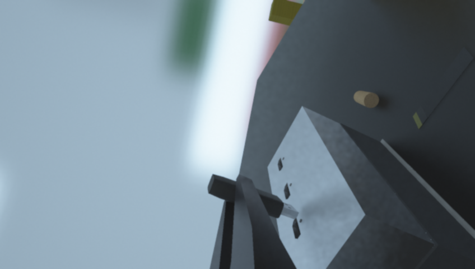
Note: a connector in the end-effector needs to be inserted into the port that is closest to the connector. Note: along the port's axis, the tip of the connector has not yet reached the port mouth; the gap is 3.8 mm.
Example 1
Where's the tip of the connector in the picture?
(293, 212)
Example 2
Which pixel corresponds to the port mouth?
(295, 228)
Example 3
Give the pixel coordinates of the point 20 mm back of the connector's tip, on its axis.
(258, 200)
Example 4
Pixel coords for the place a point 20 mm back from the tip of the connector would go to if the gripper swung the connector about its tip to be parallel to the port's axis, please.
(259, 198)
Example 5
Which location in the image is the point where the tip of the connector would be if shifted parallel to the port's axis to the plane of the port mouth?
(299, 215)
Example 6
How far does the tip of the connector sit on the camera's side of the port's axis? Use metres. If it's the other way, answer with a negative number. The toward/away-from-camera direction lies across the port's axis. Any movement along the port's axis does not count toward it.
-0.001
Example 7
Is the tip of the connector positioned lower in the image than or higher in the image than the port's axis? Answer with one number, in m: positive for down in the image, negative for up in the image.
-0.007
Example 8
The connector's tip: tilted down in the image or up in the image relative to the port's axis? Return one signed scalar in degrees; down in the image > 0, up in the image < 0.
-3
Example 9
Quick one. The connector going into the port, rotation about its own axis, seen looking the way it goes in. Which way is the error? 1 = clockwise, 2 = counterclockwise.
2
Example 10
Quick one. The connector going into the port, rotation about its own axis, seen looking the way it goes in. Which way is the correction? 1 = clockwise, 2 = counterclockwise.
1
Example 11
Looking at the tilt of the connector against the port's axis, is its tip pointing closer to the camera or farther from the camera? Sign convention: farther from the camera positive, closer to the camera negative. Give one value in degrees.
-2
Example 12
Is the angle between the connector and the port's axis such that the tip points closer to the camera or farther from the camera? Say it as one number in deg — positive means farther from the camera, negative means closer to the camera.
-2
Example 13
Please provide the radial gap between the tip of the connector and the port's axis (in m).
0.007
